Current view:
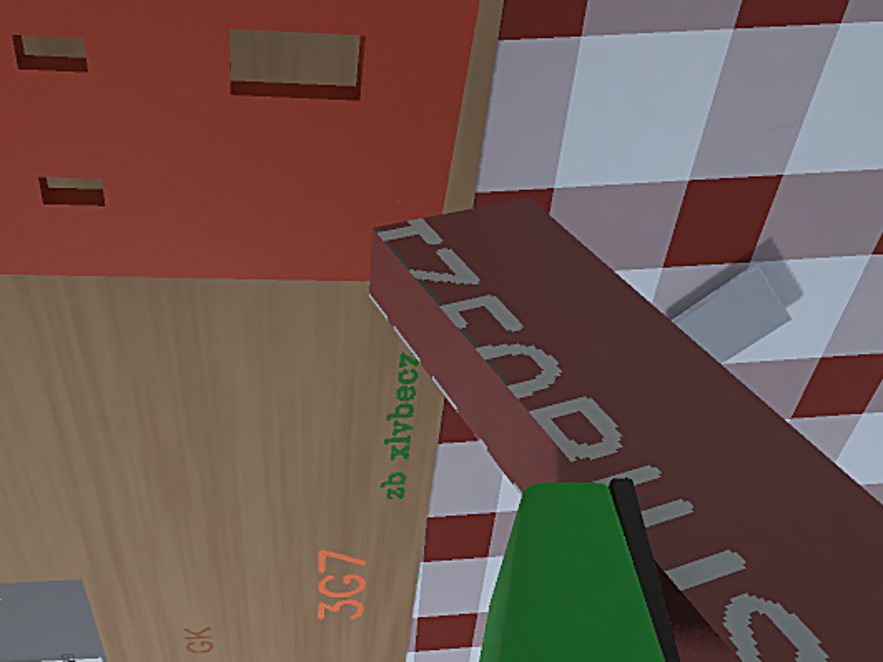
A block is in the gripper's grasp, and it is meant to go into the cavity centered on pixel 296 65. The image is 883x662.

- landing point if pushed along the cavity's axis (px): [388, 78]
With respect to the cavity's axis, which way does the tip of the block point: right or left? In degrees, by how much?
16 deg left
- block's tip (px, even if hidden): [444, 243]
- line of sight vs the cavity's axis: 19 deg
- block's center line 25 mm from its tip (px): [573, 379]
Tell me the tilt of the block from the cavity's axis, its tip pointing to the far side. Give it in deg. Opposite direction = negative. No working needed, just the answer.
-5
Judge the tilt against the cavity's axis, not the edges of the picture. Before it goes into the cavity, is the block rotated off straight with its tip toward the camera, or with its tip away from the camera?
It's rotated with its tip toward the camera.
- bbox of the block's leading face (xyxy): [373, 203, 516, 282]
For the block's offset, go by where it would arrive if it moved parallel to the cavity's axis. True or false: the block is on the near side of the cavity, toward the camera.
False
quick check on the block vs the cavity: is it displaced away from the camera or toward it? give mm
away from the camera, 5.5 mm
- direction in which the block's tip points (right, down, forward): [-0.37, -0.69, 0.62]
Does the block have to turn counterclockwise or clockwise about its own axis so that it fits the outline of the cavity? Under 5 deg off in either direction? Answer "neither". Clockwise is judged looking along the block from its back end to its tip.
neither
